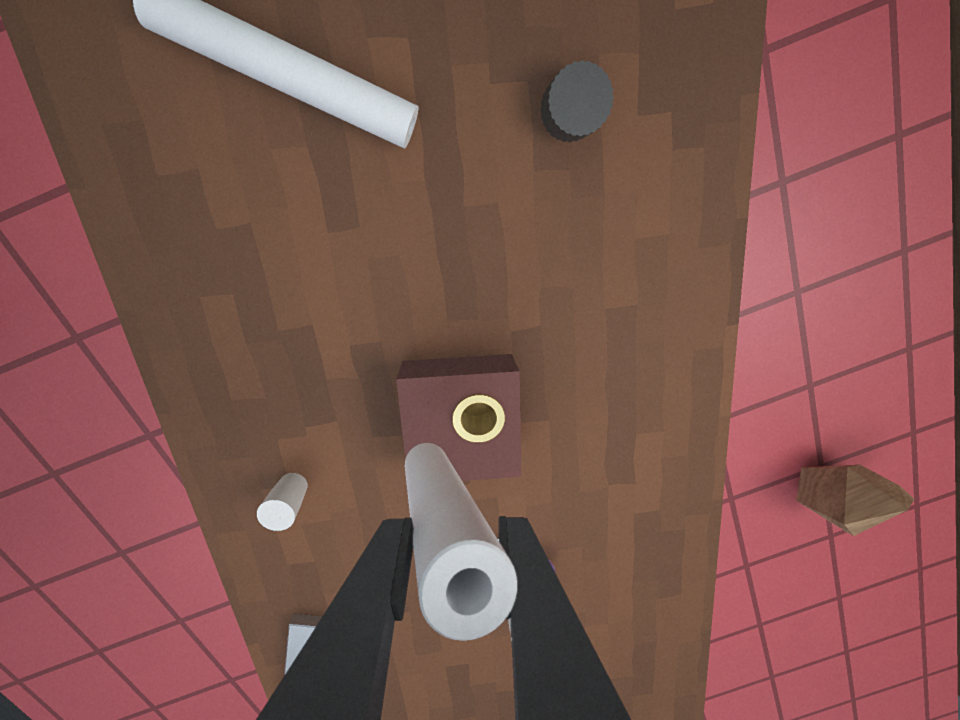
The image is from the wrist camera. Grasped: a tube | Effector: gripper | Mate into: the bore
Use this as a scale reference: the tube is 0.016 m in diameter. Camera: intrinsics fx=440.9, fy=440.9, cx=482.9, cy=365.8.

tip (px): (426, 464)
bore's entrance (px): (478, 419)
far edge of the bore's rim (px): (478, 435)
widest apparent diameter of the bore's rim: 37 px
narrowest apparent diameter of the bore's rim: 33 px
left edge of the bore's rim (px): (460, 419)
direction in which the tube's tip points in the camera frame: [-0.20, 0.01, 0.98]
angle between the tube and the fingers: 36°
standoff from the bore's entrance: 0.0310 m
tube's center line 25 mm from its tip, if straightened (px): (422, 505)
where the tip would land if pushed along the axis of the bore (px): (429, 426)

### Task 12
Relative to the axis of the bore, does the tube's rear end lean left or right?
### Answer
right

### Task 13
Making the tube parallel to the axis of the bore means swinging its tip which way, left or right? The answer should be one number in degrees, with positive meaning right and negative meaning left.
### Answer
7

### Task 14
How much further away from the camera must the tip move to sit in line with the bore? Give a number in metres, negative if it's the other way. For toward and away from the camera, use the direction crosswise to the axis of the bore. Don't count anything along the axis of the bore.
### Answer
-0.0028

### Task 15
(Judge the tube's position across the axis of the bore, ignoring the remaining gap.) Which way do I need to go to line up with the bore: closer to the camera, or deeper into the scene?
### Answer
Closer to the camera.

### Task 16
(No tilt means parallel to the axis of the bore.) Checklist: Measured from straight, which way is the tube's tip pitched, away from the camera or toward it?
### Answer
The tip is pitched 19° away from the camera.
